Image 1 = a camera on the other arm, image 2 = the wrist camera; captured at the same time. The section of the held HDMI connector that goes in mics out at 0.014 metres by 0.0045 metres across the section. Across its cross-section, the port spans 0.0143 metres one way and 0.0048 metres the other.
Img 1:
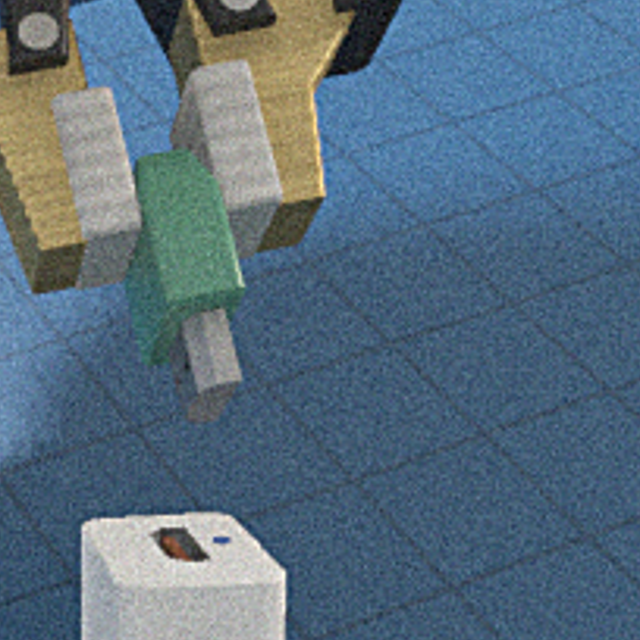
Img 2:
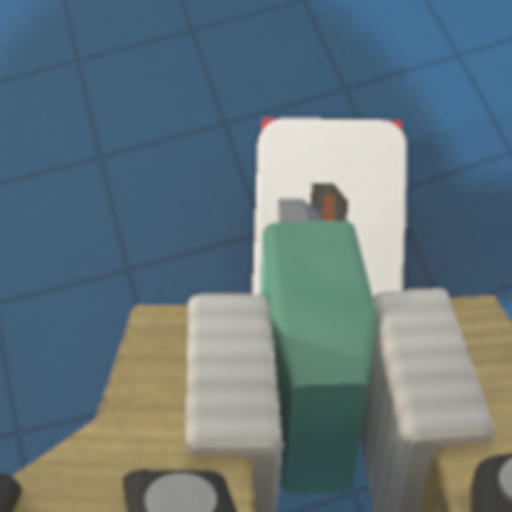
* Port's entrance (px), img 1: [177, 544]
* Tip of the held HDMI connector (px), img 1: [210, 405]
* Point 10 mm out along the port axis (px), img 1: [179, 461]
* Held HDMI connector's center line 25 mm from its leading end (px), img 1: [161, 206]
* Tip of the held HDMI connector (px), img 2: [296, 250]
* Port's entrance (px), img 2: [328, 238]
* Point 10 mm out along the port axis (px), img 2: [328, 244]
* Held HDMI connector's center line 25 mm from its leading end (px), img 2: [319, 413]
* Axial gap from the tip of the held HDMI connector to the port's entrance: 1.6 cm
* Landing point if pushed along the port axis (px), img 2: [299, 239]
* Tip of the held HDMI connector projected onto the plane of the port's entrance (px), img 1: [207, 542]
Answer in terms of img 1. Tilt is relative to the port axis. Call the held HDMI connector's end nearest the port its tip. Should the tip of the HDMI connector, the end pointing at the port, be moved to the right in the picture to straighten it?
No
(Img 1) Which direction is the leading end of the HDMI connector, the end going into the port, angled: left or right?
right
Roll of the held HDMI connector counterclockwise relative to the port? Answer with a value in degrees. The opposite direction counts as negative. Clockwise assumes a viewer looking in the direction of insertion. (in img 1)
0
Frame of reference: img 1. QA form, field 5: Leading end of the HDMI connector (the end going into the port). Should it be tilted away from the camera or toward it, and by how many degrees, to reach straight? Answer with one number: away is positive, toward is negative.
28°
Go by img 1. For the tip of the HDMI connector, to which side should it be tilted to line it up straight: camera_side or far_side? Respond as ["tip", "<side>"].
["tip", "far_side"]
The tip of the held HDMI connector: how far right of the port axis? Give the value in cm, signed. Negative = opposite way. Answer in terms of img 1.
0.3
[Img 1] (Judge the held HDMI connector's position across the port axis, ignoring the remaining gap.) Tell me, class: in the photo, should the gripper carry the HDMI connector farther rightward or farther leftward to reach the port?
It should carry it farther leftward.
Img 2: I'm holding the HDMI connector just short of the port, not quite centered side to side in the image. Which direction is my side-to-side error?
Leftward.
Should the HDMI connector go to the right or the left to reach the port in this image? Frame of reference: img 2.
The right
